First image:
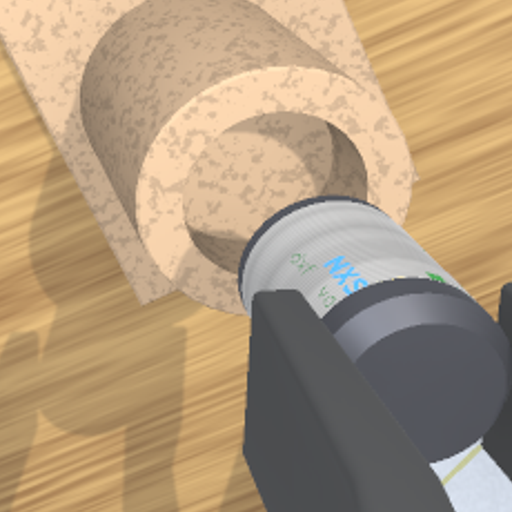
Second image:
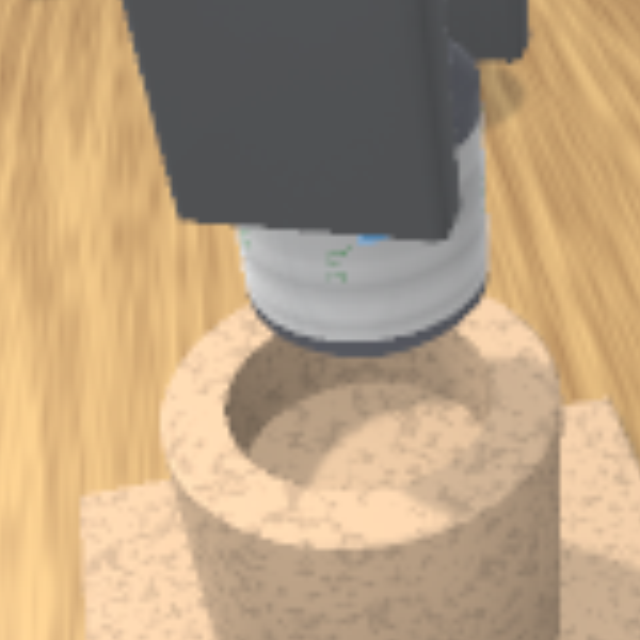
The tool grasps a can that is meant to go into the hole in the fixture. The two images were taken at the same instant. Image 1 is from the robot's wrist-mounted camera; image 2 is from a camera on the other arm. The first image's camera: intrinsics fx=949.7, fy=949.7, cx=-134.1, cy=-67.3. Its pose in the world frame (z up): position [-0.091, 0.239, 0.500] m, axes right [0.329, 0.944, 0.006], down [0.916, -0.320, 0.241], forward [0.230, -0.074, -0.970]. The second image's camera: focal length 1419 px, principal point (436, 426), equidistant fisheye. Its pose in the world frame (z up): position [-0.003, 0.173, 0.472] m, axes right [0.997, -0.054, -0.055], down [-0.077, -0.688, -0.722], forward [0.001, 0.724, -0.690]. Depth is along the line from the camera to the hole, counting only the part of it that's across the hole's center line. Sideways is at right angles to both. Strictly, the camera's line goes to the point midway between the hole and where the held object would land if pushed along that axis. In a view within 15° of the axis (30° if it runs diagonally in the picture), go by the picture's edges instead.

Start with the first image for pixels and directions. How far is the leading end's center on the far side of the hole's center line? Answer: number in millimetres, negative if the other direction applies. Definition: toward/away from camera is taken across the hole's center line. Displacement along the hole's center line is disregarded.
2
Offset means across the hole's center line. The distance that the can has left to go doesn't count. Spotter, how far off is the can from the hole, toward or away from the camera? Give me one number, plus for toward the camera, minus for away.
-2 mm
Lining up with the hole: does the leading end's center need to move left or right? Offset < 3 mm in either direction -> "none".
none
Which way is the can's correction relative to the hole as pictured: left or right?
Right
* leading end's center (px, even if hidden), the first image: (314, 262)
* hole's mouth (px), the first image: (275, 197)
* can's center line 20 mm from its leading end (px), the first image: (404, 373)
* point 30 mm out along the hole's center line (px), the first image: (395, 342)
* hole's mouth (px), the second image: (358, 393)
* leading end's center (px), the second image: (369, 295)
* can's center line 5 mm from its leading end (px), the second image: (365, 249)
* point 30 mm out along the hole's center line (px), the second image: (325, 117)
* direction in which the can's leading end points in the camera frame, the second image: [0.05, 0.72, 0.69]
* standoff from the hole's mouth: 12 mm
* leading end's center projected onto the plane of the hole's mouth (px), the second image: (381, 396)
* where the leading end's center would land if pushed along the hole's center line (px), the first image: (273, 211)
